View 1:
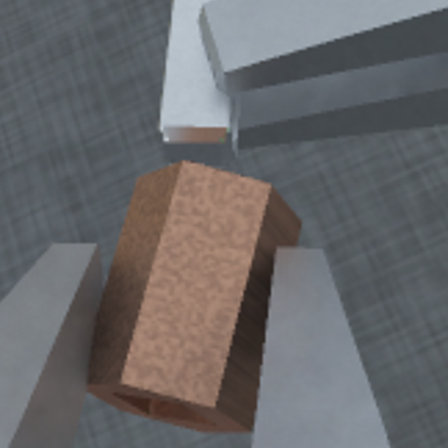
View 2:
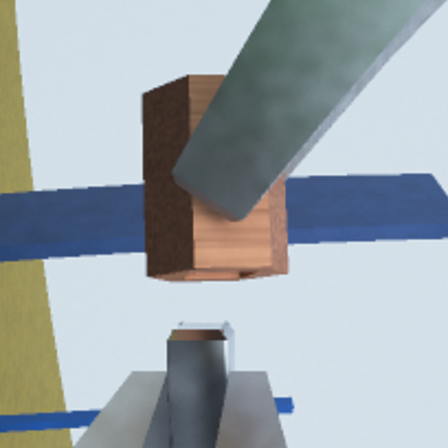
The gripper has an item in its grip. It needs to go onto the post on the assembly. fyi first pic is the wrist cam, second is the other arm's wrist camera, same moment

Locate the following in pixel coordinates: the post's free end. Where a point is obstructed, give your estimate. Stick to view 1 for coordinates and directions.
(197, 154)
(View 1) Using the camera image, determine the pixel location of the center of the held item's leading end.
(220, 198)
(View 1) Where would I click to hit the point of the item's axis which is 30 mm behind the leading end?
(174, 368)
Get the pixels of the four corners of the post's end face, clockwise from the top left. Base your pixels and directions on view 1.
(163, 139), (224, 140), (228, 168), (171, 167)
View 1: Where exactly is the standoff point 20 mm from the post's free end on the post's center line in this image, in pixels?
(188, 258)
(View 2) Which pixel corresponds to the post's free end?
(201, 325)
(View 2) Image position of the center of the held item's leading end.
(219, 275)
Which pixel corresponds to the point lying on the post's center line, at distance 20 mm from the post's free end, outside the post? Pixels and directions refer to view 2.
(199, 227)
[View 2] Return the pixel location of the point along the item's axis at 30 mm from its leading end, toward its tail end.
(213, 127)
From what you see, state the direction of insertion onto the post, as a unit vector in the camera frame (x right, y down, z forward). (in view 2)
[0.00, 0.98, 0.20]
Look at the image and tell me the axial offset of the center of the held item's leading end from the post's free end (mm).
10.8 mm
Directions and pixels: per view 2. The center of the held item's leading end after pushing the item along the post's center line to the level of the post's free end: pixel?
(219, 329)
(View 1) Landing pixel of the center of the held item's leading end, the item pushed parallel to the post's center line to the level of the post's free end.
(224, 142)
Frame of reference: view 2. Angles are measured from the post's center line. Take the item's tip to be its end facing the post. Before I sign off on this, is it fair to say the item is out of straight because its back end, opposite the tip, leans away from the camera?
Yes
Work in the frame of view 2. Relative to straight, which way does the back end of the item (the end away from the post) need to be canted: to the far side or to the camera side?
Camera side
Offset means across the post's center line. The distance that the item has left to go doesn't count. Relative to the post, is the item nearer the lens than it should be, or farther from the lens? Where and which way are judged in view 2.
Nearer
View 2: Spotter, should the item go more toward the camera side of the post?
No
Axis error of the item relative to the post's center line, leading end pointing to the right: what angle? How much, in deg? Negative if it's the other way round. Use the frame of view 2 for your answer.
+1
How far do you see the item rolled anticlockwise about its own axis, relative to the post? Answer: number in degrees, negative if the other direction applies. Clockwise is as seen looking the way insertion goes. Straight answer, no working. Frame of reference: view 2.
+19
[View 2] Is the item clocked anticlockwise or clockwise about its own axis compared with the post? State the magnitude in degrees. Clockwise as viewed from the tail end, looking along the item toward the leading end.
Anticlockwise, 19°
